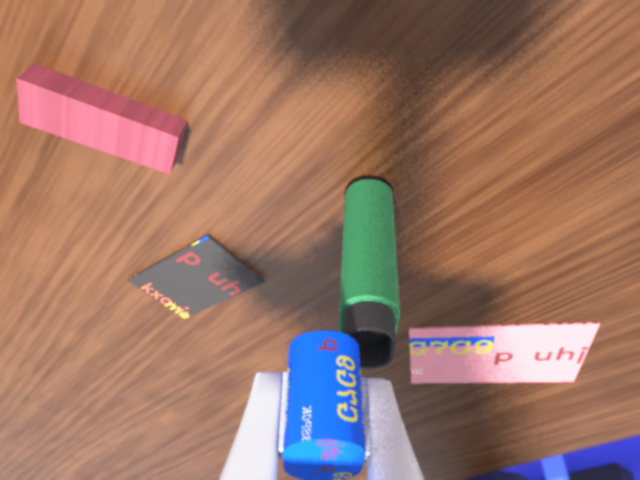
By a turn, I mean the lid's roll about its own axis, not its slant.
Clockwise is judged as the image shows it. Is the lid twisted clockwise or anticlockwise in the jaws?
anticlockwise
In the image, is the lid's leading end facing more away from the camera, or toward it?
away
